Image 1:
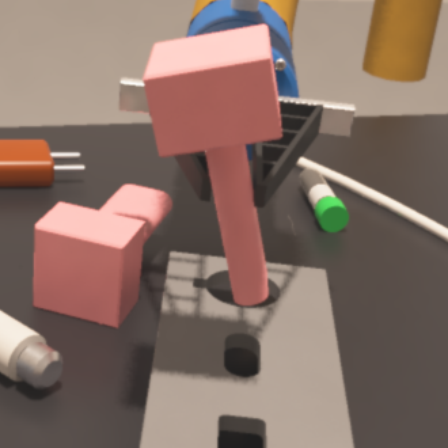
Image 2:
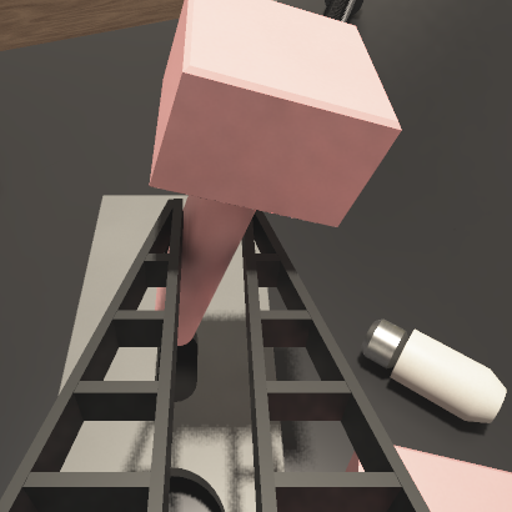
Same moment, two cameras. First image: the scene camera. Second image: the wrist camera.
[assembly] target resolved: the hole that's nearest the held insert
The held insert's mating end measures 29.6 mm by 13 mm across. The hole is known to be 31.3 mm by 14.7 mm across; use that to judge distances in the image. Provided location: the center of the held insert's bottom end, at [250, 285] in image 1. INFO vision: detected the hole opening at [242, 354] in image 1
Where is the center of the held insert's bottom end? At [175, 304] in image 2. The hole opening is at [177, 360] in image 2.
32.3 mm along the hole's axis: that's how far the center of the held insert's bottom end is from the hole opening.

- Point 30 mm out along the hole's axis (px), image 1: [252, 290]
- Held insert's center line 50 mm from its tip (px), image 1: [229, 165]
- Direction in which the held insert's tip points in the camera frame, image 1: [0.19, 0.87, 0.45]
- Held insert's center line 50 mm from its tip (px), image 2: [222, 193]
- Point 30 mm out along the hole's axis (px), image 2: [172, 310]
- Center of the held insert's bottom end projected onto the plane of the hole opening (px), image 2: [179, 358]
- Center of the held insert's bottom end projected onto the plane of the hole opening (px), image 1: [240, 355]

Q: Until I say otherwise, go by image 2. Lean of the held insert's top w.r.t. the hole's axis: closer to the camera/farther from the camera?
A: Closer

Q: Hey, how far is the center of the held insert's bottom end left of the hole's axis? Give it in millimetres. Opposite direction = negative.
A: -1

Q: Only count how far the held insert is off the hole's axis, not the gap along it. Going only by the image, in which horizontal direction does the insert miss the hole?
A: Rightward

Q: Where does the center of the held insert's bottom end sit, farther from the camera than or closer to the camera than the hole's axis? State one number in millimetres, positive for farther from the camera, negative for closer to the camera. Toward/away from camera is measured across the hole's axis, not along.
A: 1

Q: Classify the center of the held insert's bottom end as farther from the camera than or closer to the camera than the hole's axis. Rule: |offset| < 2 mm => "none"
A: none

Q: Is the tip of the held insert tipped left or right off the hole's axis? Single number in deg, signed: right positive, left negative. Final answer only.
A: -16.6

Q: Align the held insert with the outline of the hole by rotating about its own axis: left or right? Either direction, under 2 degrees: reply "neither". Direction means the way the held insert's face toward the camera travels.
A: neither
